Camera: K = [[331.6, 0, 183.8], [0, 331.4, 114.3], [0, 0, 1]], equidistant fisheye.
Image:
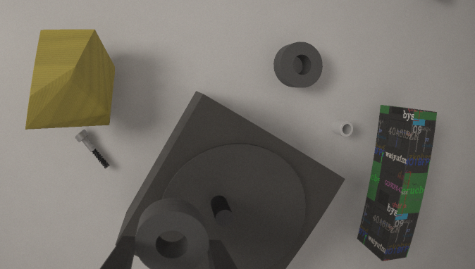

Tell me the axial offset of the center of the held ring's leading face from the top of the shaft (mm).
8.0 mm

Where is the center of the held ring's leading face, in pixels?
(171, 228)

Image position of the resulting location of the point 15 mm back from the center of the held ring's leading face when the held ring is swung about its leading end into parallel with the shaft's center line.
(171, 243)

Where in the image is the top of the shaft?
(224, 218)

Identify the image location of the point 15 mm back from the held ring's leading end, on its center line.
(171, 243)

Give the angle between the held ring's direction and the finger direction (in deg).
1°

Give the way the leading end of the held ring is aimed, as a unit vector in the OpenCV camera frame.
[-0.04, -0.10, 0.99]

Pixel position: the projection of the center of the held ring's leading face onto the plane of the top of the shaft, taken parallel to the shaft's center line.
(171, 222)
